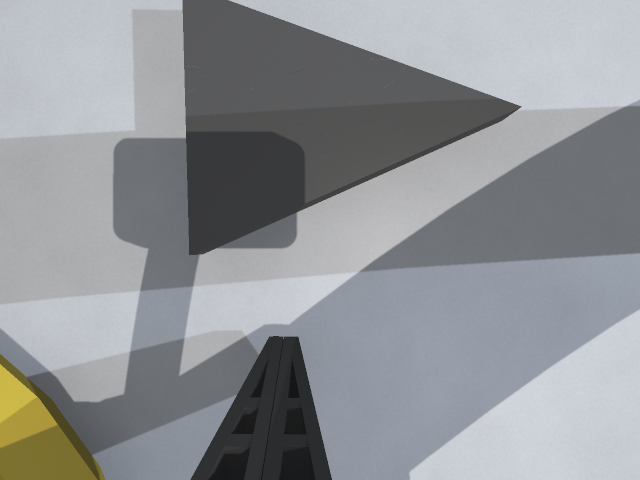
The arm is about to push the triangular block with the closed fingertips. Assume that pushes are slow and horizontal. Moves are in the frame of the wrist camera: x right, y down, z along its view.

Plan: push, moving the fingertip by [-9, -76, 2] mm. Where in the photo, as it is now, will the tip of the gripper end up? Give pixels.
[254, 101]

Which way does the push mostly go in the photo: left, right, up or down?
up

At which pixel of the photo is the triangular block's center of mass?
[299, 121]

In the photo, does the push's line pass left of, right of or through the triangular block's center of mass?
Left of it

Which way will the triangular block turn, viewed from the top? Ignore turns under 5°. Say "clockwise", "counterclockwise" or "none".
clockwise
